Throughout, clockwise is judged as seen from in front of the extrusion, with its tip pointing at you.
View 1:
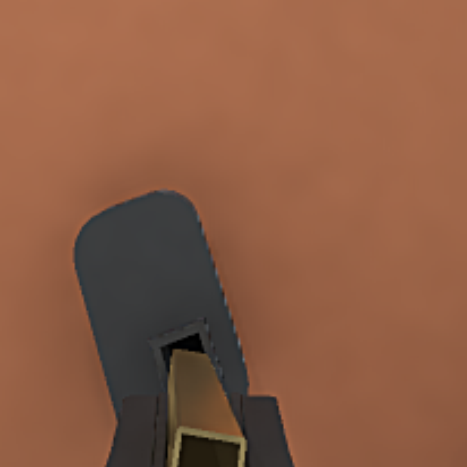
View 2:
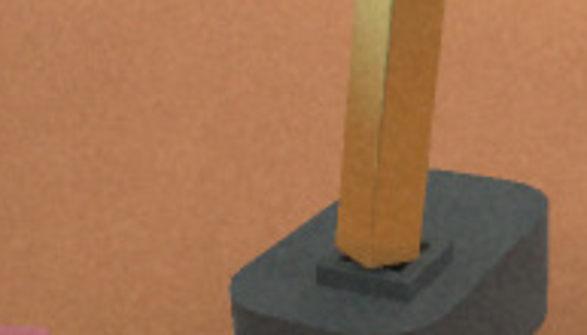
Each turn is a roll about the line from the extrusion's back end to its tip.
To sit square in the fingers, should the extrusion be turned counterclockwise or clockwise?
clockwise

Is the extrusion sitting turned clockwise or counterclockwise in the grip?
counterclockwise
